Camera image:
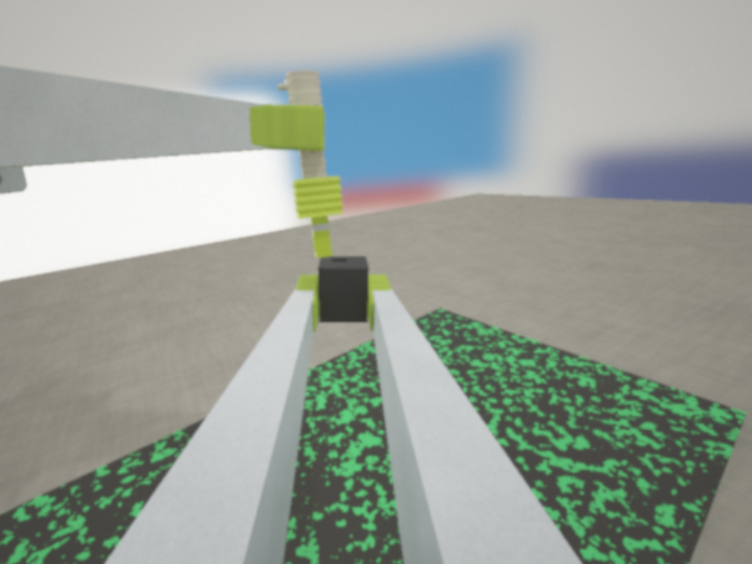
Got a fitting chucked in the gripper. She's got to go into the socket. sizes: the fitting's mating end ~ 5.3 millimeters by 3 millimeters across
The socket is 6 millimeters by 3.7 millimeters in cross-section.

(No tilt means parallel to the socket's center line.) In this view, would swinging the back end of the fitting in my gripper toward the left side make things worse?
Yes
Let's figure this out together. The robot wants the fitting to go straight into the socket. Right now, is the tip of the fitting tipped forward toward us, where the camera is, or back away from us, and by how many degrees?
Forward toward us, 5 degrees.
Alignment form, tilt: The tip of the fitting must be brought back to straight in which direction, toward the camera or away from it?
The tip must be brought back 5° away from the camera.
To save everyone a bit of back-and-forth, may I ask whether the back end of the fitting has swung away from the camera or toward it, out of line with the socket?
Away
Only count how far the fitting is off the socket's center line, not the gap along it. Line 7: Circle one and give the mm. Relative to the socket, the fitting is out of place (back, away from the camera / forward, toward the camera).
Forward, toward the camera, 20.7 mm
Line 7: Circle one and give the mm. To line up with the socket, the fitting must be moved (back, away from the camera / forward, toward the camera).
Back, away from the camera, 20.7 mm
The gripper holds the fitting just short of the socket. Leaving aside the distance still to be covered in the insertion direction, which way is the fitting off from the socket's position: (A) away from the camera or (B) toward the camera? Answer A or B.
B
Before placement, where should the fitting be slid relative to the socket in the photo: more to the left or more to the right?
It should be slid more to the right.
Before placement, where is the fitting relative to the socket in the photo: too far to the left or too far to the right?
It's too far to the left.
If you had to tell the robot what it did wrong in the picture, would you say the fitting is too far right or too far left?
I'd say it's too far left.
